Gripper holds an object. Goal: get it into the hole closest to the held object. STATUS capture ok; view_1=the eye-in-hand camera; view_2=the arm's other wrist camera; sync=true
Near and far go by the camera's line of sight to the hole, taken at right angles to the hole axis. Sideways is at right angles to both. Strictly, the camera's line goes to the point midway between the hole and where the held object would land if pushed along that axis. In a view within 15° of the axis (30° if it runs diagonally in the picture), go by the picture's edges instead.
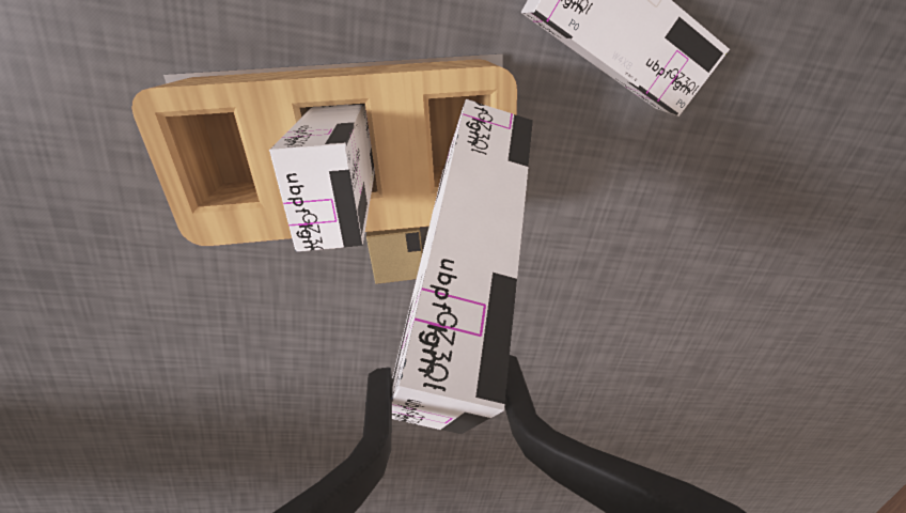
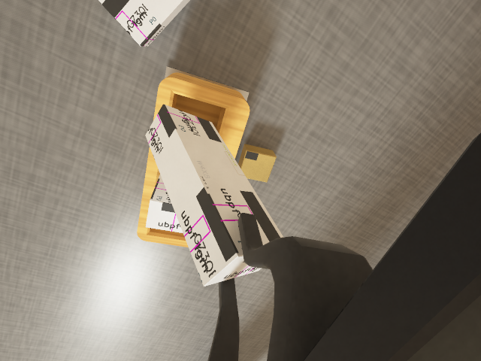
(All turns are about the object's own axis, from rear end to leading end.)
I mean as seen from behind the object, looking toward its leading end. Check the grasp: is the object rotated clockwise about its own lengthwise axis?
yes

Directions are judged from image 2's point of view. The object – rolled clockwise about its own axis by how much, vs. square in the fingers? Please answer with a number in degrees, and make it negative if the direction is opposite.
13

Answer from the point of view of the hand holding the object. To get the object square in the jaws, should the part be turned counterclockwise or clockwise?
counterclockwise
